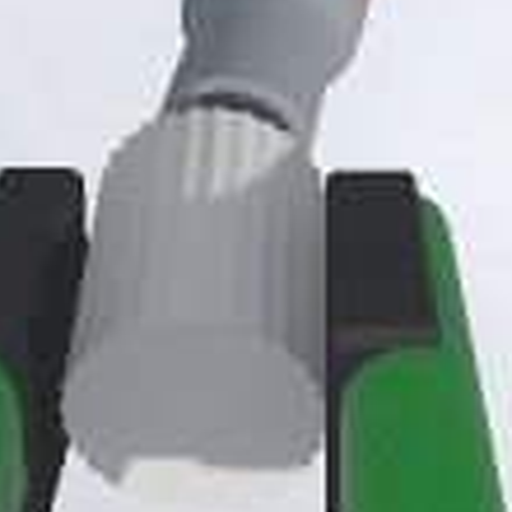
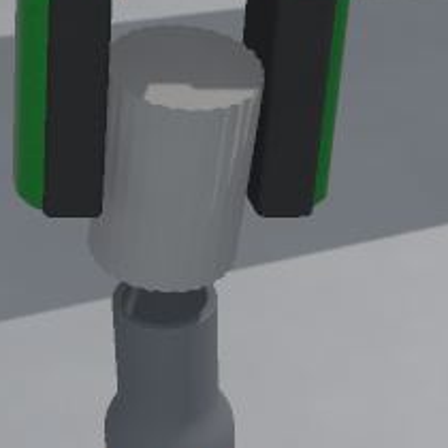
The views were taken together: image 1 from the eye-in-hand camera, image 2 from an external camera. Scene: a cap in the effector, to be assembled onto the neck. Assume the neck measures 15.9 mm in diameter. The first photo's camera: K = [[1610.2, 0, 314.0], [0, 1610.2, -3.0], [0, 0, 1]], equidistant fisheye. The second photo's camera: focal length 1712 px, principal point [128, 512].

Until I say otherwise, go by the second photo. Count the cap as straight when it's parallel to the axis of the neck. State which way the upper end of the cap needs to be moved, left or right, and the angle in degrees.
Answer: Left, 7.5 degrees
